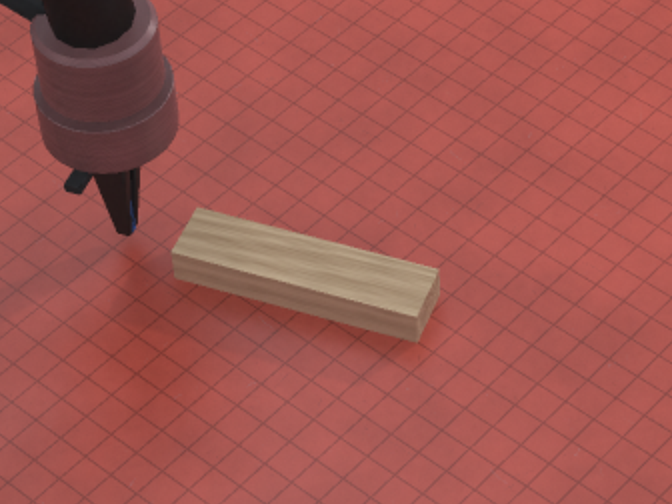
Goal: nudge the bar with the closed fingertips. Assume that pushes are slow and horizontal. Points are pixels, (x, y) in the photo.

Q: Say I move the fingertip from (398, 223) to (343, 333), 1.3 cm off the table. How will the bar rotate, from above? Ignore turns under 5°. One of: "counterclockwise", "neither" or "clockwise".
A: clockwise
